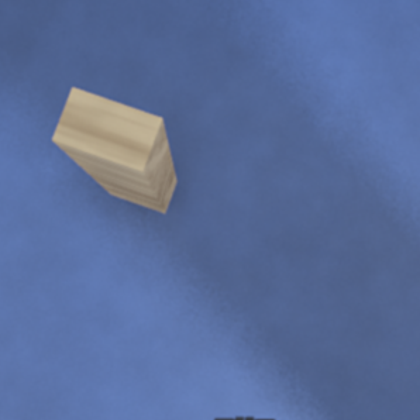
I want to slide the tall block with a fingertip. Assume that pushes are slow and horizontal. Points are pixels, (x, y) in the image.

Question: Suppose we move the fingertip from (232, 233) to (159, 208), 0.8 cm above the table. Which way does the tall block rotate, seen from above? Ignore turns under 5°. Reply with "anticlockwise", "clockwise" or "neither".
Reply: clockwise
